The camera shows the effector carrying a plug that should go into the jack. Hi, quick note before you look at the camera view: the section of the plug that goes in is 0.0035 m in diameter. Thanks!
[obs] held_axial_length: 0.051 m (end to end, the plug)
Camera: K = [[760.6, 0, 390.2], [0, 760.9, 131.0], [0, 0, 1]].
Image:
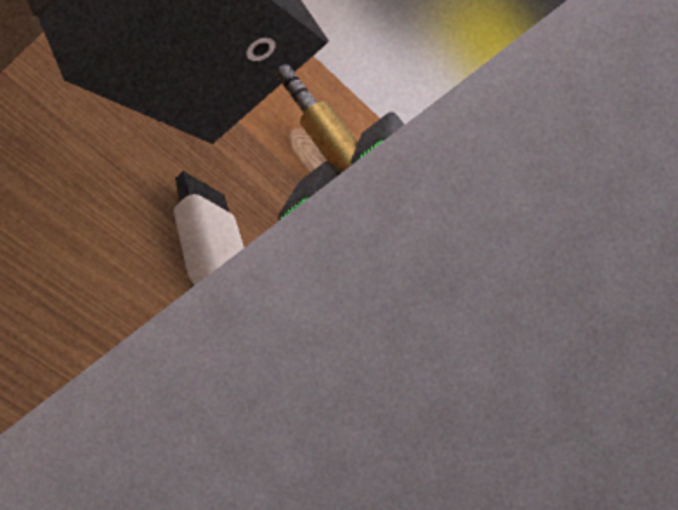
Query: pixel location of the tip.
(282, 69)

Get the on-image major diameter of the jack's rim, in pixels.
19 px

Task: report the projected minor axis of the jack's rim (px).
12 px

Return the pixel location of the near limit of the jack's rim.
(257, 44)

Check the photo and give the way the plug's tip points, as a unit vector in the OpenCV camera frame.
[-0.55, -0.68, 0.48]

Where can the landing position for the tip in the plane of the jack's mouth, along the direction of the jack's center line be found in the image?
(266, 44)

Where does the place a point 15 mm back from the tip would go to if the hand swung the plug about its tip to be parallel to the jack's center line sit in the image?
(314, 121)

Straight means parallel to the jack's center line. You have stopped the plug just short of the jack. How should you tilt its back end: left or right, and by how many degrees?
Left, 4°

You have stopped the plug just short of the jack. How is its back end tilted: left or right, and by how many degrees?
Right, 4°
